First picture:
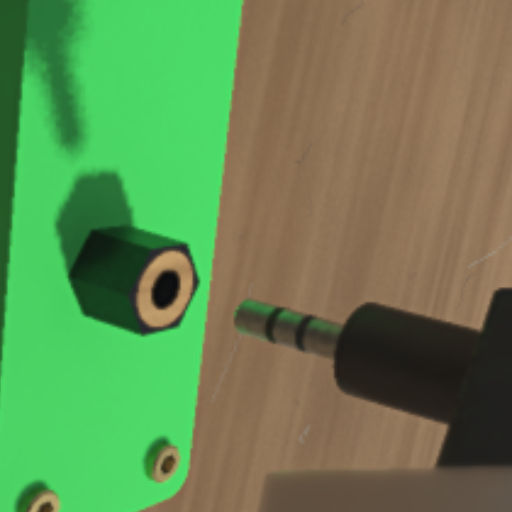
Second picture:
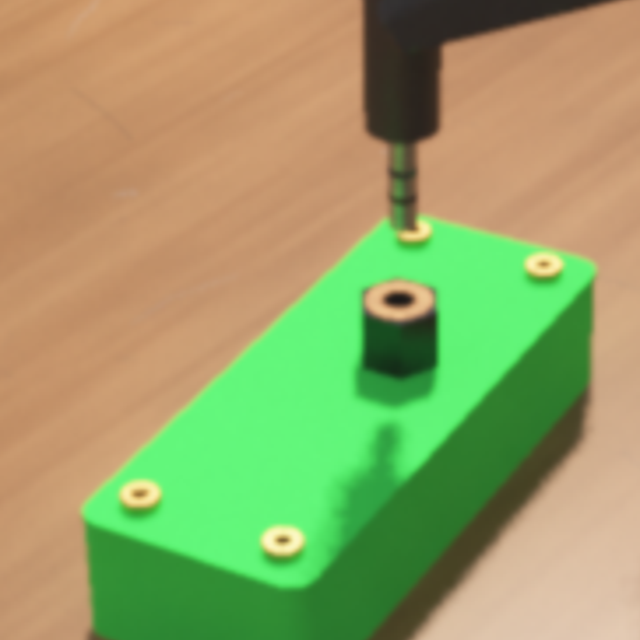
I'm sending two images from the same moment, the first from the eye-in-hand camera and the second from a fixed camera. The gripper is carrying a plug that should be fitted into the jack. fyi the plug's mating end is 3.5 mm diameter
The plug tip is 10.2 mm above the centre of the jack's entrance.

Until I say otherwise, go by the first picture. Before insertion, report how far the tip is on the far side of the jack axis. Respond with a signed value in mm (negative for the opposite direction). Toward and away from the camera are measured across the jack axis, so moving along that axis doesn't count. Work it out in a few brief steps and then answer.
The first picture: tip at [242, 314], jack at [165, 289]
The second picture: tip at [403, 227], jack at [399, 299]
Let g be the gap along the axis, d the offset away from the first picture's camera, and s the offset downward in the first picture
s ≈ 0.1 mm
In the first picture it looks 7.5 mm out along the axis: 0.78 g + 0.62 d = 7.5
In the second picture it looks 0.6 mm across the axis (right is positive): -0.66 d + 0.75 s = 0.6
Solving: g = 10.2 mm, d = -0.8 mm
Final answer: -0.8
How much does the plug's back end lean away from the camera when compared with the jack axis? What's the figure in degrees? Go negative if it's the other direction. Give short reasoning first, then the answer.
Tip at [242, 314]
20 mm back along its center line: [417, 364]
If it were straight, that would be at [419, 372]
The difference has a component of 3.7 px toward the camera
At about 4.94 px/mm, that's 3.7 / 4.94 = 0.7 mm
Its back end leans asin(0.7 / 20) = 2° that way, so its tip points away from the camera
Final answer: -2
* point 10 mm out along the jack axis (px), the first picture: [245, 314]
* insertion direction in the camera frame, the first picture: [-0.89, -0.25, 0.37]
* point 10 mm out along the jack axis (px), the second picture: [398, 226]
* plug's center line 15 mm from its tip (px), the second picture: [402, 116]
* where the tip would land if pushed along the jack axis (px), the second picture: [404, 302]
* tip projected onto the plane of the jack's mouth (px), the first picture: [160, 288]
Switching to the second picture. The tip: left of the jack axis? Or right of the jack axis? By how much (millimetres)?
0.6 mm right
